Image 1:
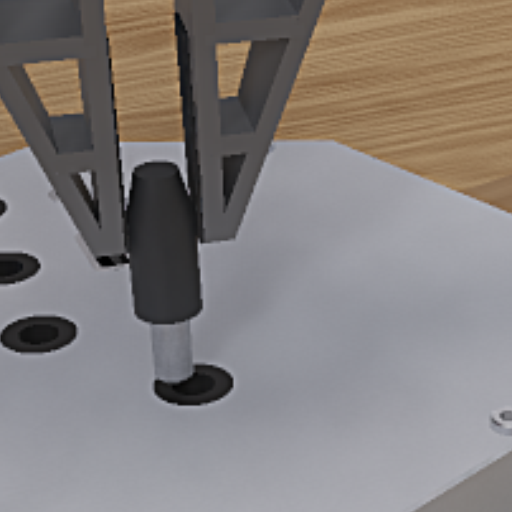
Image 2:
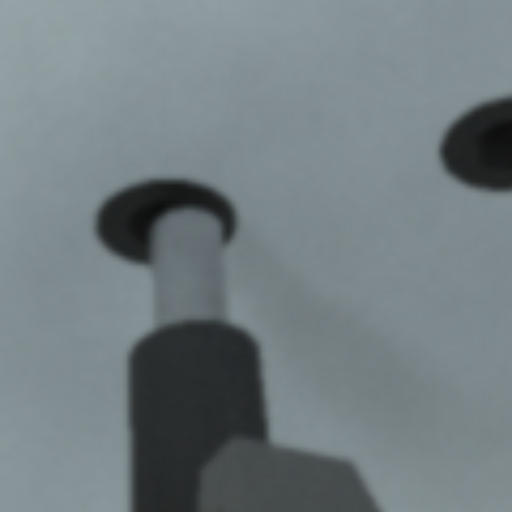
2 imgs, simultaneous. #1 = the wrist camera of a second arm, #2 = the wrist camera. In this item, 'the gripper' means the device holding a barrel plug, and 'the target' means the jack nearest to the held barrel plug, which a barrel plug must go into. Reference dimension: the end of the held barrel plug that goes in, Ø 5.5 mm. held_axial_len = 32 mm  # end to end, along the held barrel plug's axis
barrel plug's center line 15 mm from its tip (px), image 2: (197, 414)
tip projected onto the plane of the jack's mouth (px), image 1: (175, 385)
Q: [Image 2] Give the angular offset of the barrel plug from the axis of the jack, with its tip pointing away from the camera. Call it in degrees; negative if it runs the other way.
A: 0
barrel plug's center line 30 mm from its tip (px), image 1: (157, 184)
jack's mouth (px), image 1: (193, 384)
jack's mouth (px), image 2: (166, 224)
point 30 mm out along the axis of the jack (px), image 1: (182, 194)
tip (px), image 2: (185, 222)
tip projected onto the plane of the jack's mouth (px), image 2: (185, 207)
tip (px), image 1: (174, 377)
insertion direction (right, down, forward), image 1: [-0.03, 0.89, 0.46]
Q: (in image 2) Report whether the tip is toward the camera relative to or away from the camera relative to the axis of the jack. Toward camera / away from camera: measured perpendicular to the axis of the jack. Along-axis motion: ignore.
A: toward
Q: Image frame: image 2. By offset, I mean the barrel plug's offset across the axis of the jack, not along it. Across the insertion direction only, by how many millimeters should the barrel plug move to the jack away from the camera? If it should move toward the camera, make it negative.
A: +2.0 mm
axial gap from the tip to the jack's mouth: 1.4 mm
